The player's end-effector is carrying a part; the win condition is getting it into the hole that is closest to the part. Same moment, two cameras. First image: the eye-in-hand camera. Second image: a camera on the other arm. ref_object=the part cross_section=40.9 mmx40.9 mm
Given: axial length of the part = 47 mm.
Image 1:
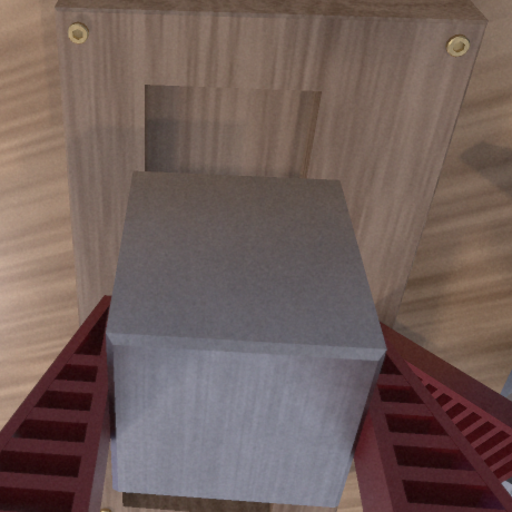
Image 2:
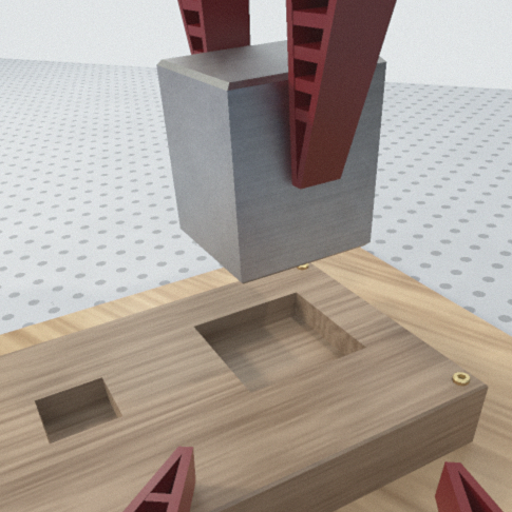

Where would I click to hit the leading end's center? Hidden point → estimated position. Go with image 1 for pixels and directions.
[227, 251]
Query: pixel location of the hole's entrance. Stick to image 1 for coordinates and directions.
[226, 162]
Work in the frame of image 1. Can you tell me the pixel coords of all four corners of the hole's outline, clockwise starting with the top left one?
[144, 84], [321, 91], [297, 231], [144, 223]
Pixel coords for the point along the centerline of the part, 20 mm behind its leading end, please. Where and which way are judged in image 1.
[229, 316]
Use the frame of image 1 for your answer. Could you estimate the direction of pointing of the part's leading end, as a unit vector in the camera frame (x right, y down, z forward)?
[0.08, -0.59, 0.80]
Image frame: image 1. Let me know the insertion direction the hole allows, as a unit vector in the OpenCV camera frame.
[0.08, -0.59, 0.80]
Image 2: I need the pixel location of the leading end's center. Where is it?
[270, 238]
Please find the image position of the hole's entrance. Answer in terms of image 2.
[276, 336]
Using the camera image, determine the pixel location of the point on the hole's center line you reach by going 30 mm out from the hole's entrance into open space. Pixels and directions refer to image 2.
[273, 254]
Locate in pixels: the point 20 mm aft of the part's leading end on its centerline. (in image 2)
[268, 170]
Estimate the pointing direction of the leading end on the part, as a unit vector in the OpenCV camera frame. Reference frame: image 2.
[0.06, 0.77, 0.63]
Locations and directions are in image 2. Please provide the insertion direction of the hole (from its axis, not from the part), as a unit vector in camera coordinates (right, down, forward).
[0.06, 0.77, 0.63]
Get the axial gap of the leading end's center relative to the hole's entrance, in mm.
35
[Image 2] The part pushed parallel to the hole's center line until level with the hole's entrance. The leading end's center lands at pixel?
[274, 336]
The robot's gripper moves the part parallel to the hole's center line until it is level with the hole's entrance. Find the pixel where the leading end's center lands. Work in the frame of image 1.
[225, 164]
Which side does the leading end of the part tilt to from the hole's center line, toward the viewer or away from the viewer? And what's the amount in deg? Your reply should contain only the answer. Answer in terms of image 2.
0 degrees
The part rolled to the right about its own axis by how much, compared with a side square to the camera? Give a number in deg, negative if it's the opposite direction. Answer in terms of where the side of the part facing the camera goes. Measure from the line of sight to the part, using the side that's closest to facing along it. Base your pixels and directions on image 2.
29
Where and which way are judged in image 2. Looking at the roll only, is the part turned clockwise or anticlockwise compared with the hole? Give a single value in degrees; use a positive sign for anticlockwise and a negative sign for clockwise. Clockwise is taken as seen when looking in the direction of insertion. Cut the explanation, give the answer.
0
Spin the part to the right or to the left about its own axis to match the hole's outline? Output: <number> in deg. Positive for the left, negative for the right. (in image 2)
0
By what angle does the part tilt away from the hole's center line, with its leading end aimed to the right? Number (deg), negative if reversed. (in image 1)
0
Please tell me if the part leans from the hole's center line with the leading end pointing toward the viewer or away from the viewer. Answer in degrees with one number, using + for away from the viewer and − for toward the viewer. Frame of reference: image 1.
0
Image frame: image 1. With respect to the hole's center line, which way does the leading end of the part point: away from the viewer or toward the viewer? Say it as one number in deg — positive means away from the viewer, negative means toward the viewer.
0
